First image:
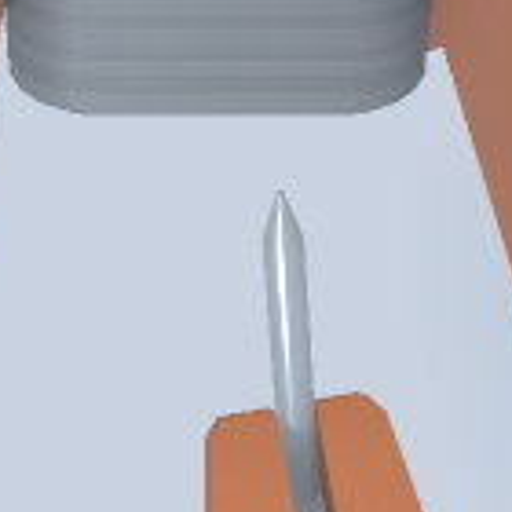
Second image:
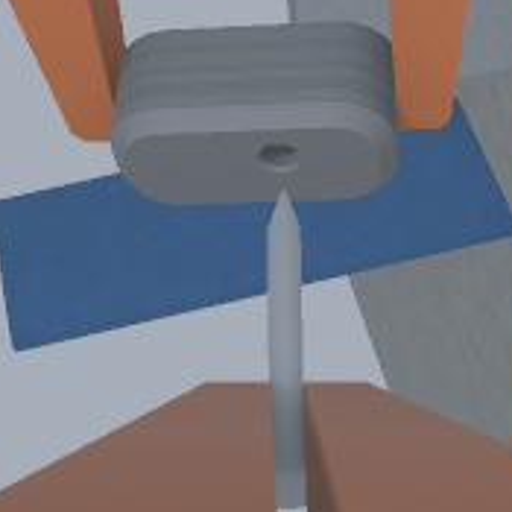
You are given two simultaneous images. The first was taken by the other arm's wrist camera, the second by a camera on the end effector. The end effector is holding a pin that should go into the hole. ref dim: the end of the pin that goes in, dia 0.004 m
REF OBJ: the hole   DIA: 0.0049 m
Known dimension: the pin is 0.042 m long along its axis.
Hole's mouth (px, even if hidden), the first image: (258, 73)
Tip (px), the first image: (279, 192)
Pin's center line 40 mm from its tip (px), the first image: (300, 483)
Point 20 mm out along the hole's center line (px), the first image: (253, 231)
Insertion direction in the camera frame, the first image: [0.00, -0.84, -0.54]
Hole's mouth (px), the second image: (278, 158)
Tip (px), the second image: (283, 191)
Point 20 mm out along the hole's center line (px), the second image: (267, 285)
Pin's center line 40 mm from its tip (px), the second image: (286, 476)
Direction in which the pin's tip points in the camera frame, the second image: [-0.01, -0.84, 0.55]
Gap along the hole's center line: 9.6 mm
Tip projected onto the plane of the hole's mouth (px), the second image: (288, 131)
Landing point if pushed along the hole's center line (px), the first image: (282, 112)
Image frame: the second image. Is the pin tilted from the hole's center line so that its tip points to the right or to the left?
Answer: Left
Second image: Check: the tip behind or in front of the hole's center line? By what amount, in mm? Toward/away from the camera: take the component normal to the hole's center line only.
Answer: In front, 5.7 mm
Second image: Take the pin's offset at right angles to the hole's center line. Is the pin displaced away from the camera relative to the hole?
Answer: No
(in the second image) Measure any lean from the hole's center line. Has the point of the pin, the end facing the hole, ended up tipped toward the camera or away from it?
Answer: Away from it
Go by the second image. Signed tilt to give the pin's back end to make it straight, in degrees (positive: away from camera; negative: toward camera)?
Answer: +2°
